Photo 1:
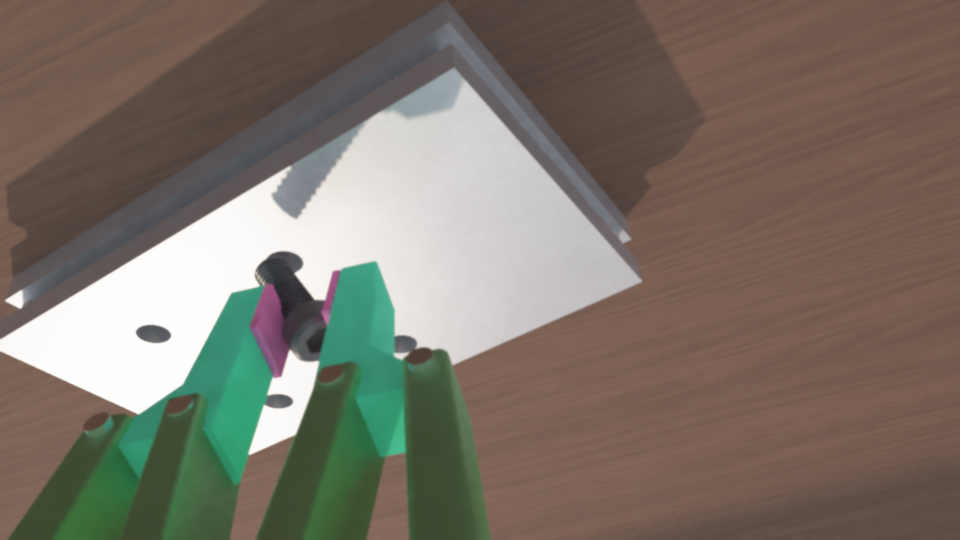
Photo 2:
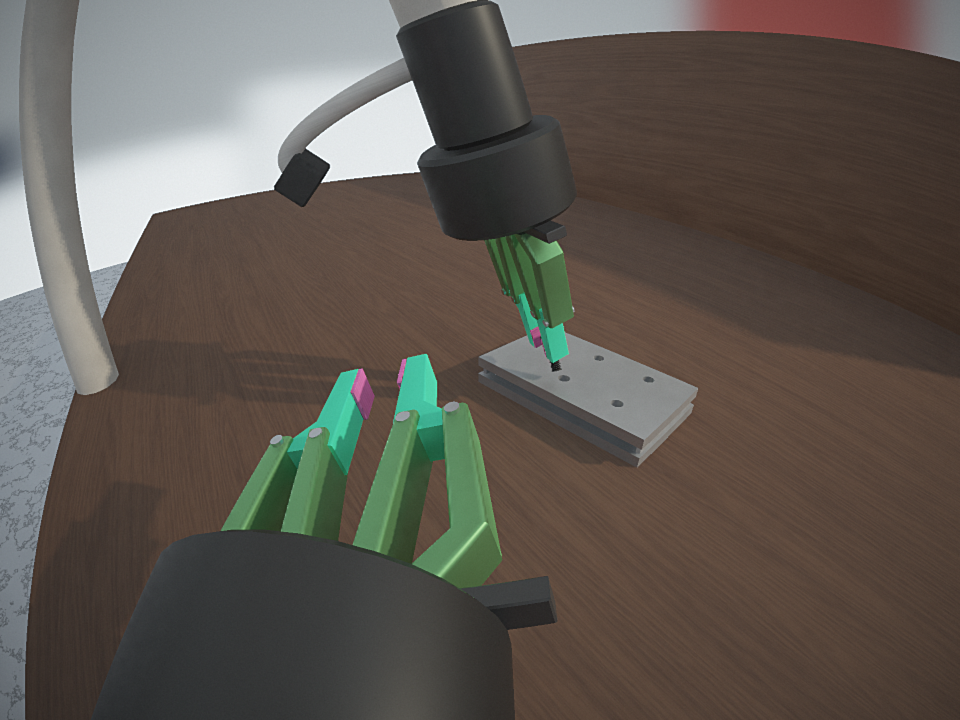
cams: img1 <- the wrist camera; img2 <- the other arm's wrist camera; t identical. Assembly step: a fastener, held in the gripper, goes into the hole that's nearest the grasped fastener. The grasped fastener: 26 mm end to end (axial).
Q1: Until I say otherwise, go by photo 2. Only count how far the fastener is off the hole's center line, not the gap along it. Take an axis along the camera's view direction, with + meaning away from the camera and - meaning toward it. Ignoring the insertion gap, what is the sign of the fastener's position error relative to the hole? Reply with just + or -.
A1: -
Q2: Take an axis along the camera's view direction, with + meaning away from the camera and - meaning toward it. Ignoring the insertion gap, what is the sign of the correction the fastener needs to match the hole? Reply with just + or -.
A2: +
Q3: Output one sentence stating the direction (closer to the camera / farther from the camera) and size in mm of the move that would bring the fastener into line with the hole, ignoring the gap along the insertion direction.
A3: Move it 3.9 mm farther from the camera.
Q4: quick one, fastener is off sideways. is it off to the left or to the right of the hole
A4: to the left
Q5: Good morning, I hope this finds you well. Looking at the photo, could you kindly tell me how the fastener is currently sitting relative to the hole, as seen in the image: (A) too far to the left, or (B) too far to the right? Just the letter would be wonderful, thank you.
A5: A
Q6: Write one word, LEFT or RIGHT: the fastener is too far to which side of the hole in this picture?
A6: LEFT
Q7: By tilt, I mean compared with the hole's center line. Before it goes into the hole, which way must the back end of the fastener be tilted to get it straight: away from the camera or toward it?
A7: The back end must be tilted 24.1° toward the camera.
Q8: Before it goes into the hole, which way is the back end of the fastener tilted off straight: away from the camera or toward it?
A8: The back end is tilted 24.1° away from the camera.
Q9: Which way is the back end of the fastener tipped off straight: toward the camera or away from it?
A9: The back end is tipped away from the camera.
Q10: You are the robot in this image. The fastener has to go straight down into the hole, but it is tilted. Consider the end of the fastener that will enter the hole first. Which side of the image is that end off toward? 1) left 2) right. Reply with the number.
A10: 2
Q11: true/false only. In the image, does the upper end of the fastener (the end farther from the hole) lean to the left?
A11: true
